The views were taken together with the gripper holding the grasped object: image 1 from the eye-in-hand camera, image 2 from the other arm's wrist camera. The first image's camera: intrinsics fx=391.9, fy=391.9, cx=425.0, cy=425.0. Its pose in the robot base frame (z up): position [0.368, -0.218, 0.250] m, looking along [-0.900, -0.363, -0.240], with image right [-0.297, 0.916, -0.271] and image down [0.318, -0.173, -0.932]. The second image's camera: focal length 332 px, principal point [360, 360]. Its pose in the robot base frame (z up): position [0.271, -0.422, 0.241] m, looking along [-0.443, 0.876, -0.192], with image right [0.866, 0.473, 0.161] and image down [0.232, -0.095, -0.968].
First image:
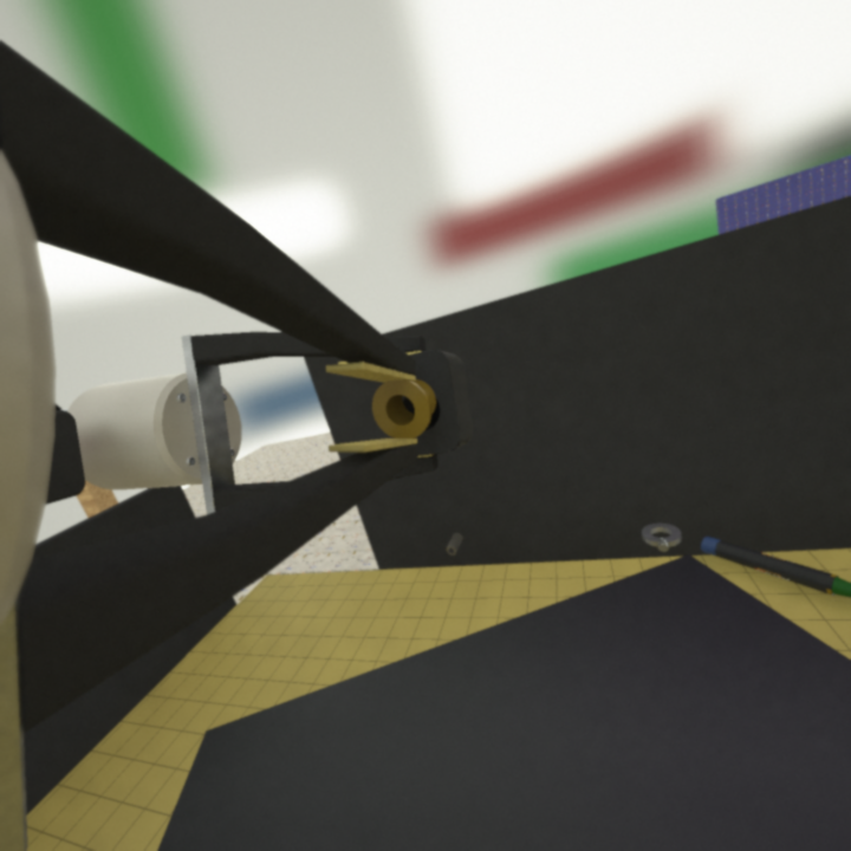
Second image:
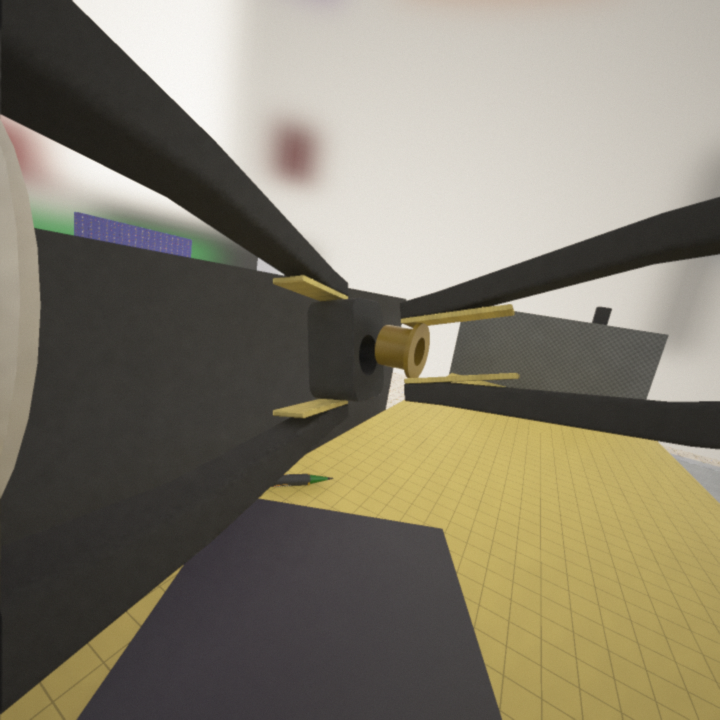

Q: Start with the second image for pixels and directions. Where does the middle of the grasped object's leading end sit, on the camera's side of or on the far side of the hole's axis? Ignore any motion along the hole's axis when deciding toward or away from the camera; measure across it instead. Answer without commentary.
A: far side
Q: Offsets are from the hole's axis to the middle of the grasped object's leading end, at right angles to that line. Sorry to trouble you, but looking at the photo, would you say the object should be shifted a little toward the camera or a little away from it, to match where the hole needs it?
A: toward
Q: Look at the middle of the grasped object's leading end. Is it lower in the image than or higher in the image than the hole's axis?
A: higher
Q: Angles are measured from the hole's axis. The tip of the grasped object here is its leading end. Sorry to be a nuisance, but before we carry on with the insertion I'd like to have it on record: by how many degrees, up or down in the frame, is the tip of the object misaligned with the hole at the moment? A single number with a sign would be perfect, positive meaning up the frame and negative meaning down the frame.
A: +11.0°
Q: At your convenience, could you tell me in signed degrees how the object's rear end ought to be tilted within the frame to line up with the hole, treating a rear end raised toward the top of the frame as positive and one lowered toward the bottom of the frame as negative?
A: +11.0°
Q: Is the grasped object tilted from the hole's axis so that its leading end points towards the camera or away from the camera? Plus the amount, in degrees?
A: 1.5° away
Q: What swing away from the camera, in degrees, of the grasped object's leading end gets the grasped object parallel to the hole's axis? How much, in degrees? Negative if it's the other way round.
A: -1.5
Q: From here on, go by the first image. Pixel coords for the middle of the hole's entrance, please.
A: [420, 410]
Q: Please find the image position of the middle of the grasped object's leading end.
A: [415, 400]
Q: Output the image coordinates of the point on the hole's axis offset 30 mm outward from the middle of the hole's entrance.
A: [392, 415]
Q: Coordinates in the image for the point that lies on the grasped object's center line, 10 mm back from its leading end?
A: [407, 405]
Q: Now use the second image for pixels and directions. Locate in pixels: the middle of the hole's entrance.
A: [368, 355]
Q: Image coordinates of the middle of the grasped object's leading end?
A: [384, 344]
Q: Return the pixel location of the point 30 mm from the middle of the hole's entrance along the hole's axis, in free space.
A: [431, 355]
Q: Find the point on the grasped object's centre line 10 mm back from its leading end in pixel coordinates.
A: [404, 348]
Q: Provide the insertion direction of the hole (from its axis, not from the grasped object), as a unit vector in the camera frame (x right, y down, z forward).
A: [-0.88, -0.01, 0.47]
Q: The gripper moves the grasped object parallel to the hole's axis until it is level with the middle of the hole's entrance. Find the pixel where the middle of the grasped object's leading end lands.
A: [370, 345]
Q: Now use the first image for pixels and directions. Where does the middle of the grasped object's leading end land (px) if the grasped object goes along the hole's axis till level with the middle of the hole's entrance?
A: [422, 399]
